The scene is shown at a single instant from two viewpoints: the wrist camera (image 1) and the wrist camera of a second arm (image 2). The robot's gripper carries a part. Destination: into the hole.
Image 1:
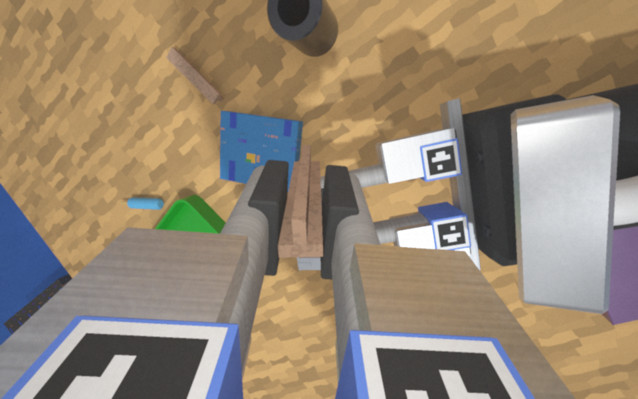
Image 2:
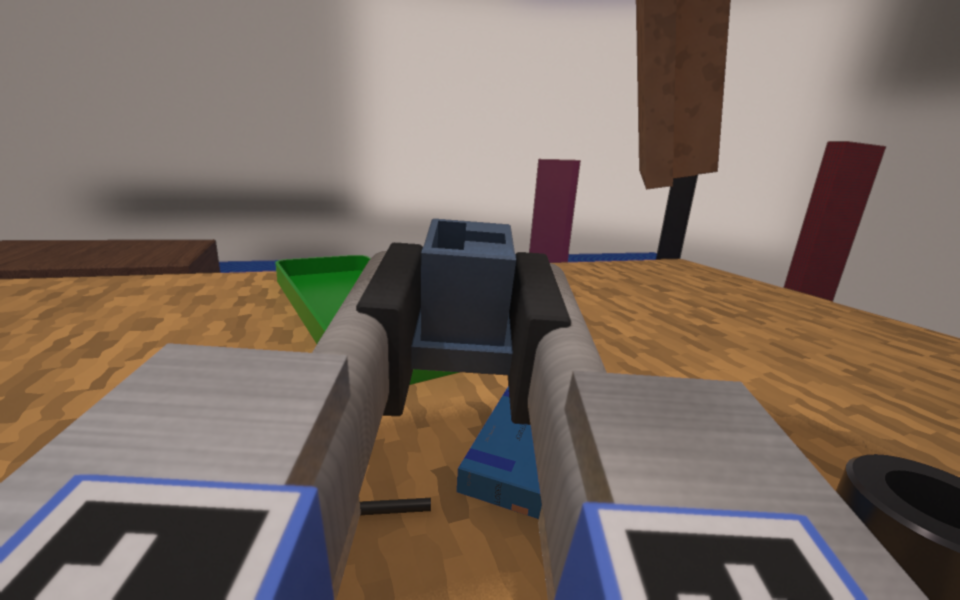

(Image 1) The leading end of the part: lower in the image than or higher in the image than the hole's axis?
higher
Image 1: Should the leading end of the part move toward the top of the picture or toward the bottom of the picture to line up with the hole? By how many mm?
down, 32.5 mm
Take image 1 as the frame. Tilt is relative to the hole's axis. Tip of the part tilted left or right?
Left
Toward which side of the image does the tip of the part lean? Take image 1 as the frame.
Left
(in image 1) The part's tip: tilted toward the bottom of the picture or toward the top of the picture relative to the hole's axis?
up
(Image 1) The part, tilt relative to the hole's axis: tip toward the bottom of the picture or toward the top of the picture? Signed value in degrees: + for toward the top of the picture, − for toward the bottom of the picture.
16
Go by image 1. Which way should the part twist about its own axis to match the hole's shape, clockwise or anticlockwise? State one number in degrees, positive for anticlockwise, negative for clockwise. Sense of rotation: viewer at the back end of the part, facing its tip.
12
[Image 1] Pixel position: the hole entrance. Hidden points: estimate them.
(326, 222)
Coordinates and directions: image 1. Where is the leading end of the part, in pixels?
(307, 157)
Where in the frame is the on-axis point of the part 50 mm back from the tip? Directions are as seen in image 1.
(301, 220)
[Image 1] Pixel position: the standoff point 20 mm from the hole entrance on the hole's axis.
(325, 235)
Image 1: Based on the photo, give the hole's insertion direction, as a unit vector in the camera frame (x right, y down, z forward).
[0.05, -0.21, 0.98]
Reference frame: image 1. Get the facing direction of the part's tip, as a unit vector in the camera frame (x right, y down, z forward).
[-0.01, -0.47, 0.88]
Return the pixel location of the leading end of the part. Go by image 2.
(677, 174)
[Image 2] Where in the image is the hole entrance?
(470, 235)
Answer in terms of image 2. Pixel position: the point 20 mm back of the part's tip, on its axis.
(681, 34)
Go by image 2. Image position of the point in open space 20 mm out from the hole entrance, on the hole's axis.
(479, 113)
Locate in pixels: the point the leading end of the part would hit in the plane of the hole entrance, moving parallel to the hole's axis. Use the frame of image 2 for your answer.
(654, 248)
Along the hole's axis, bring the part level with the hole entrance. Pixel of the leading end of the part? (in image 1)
(309, 156)
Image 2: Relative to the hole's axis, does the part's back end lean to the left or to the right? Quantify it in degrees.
left, 16°
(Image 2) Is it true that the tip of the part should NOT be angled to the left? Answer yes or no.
no
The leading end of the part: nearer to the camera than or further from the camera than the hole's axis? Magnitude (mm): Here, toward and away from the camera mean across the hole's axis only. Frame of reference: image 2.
further, 8.5 mm
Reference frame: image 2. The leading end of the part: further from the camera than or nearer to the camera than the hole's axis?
further
